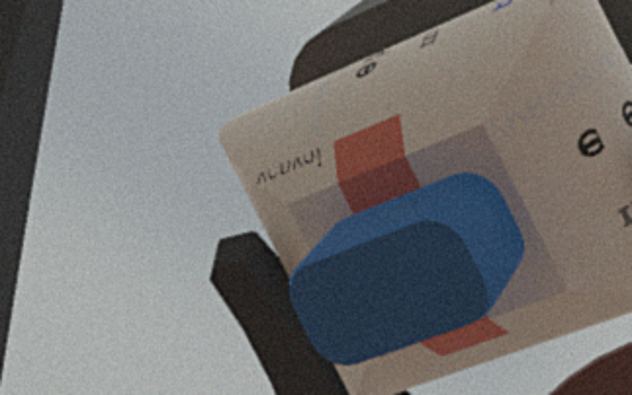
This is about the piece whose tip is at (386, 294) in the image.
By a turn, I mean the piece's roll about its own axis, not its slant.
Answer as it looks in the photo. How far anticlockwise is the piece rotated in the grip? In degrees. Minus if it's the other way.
9
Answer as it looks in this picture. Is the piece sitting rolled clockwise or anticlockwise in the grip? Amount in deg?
9° anticlockwise
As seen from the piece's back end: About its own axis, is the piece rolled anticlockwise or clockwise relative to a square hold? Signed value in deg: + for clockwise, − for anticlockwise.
9
